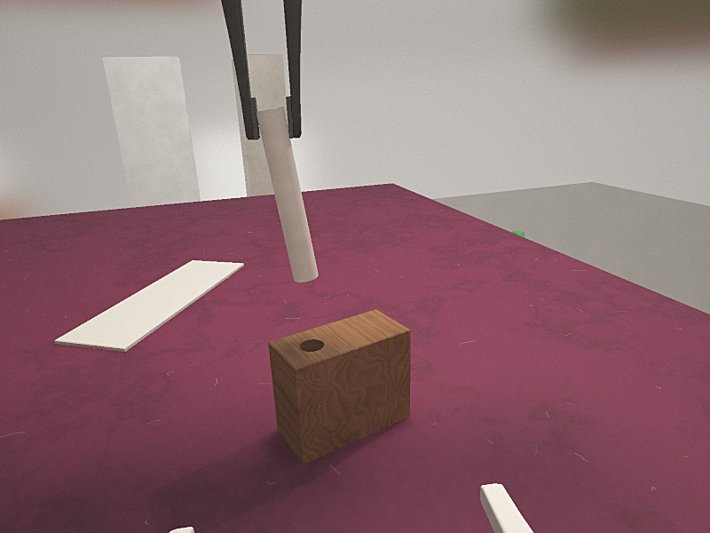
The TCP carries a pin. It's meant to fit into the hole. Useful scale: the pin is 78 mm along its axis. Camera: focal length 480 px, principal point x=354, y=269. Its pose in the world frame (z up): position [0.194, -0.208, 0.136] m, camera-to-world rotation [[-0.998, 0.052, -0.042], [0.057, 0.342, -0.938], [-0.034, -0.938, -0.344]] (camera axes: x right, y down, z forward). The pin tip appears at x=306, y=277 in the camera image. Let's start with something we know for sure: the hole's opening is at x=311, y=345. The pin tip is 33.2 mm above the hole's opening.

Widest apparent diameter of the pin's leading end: 25 px
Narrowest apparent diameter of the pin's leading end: 9 px
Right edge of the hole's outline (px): x=324, y=344
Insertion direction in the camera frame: [0.03, 0.94, 0.34]
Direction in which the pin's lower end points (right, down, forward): [0.16, 0.92, 0.36]
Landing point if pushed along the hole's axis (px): x=310, y=338

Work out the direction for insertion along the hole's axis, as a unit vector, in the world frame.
[0.00, 0.00, -1.00]

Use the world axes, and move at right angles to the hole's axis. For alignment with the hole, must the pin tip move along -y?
No

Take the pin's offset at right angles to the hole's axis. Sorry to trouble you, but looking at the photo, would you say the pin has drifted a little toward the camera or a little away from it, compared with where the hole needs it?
away

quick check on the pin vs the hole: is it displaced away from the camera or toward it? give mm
away from the camera, 7.2 mm

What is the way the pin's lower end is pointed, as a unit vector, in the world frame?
[-0.13, -0.01, -0.99]

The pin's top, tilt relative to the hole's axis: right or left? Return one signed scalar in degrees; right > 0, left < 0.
-7

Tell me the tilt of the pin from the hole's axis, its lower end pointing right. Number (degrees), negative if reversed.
7
